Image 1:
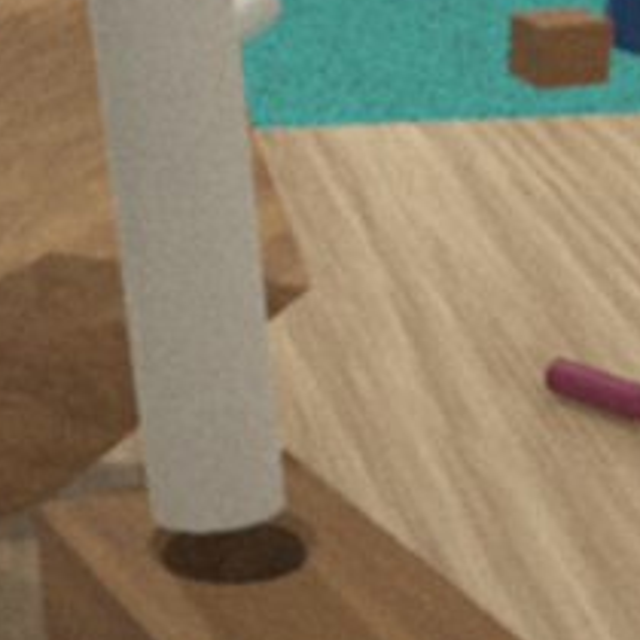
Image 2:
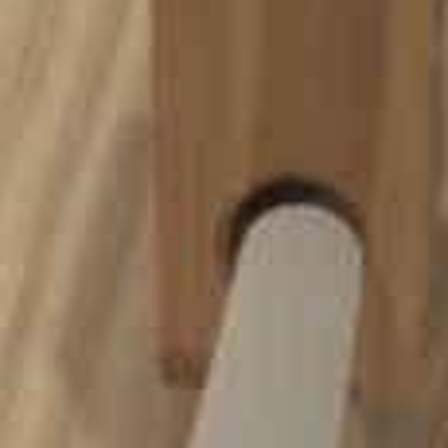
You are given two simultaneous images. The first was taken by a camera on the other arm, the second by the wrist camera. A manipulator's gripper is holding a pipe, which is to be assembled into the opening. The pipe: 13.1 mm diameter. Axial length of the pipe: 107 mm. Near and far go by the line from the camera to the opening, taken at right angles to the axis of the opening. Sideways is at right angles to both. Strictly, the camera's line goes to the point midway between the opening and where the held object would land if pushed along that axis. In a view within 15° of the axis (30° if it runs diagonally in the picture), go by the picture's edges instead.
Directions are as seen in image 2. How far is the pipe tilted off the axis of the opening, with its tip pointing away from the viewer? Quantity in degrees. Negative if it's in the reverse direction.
-9.0

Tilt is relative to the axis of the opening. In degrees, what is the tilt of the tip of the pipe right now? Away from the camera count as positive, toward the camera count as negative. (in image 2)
-9.0°

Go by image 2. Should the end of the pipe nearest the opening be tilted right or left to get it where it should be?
right

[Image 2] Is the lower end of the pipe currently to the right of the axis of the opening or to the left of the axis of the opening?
right

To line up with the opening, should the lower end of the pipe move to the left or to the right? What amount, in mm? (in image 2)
1 mm left

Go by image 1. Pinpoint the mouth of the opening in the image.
(233, 543)

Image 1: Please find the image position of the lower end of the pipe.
(218, 508)

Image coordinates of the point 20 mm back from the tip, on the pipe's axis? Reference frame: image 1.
(196, 310)

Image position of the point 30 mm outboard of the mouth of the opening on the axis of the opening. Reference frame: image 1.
(228, 257)

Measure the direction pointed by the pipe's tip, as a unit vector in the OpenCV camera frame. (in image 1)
[0.09, 0.95, 0.29]

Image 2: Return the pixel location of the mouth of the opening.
(292, 247)

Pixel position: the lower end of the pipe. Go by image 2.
(302, 260)

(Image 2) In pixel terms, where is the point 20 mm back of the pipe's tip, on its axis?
(283, 354)

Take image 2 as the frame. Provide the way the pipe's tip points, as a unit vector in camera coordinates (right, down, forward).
[0.01, -0.54, 0.84]

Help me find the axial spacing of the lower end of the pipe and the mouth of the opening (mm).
4

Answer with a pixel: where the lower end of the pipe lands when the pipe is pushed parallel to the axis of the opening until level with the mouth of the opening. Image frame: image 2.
(306, 249)

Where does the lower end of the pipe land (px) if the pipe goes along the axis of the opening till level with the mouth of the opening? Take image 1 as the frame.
(219, 546)
